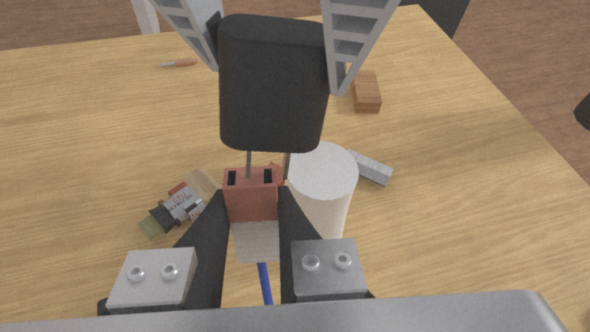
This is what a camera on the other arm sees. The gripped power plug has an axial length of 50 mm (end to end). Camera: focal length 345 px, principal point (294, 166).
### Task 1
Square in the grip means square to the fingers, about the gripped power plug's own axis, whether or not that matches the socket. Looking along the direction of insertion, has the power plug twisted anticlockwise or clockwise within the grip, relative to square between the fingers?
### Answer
anticlockwise
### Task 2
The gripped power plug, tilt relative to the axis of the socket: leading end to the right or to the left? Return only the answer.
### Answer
left
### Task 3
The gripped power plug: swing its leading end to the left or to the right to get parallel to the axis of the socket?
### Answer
right
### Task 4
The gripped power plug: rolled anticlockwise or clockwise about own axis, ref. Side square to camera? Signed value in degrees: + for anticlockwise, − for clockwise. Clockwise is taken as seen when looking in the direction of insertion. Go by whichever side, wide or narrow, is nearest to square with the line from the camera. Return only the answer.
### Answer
4.8
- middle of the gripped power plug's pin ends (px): (266, 173)
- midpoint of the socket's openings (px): (249, 176)
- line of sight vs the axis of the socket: 47.1°
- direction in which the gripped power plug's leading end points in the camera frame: [-0.13, 0.75, 0.64]
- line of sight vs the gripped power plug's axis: 48.0°
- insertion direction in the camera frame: [0.01, 0.75, 0.66]
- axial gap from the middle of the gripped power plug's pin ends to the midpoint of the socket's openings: 1 mm
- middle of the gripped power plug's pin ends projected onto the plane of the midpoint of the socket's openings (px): (266, 176)
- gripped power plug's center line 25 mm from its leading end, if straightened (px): (260, 113)
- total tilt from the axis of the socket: 7.8°
